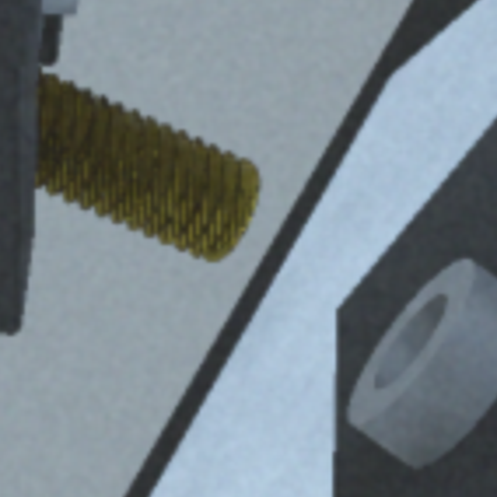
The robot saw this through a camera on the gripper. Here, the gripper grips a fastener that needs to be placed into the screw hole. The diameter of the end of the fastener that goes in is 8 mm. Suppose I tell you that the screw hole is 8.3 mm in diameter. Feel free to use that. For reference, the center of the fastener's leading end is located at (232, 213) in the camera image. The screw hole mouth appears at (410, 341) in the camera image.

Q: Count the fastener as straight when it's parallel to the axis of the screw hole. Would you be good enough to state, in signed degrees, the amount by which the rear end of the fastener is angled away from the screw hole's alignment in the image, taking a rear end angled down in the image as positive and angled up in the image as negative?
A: +11.4°
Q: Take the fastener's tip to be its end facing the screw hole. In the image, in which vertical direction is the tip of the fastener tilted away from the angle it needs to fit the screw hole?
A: Up
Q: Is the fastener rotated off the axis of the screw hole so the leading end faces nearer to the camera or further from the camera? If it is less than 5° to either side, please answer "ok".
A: Further
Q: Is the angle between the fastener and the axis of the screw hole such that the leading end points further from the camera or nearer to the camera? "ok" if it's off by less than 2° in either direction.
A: Further
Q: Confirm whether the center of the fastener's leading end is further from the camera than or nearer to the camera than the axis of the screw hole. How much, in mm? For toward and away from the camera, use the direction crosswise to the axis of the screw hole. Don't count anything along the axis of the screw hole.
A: 0.0 mm
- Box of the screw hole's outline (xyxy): [374, 293, 447, 389]
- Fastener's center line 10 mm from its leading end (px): (108, 159)
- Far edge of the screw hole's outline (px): (398, 333)
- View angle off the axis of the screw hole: 75.9°
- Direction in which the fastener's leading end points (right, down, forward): [0.89, 0.38, 0.27]
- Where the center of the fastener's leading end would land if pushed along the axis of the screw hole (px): (410, 341)
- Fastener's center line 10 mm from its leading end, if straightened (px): (117, 130)
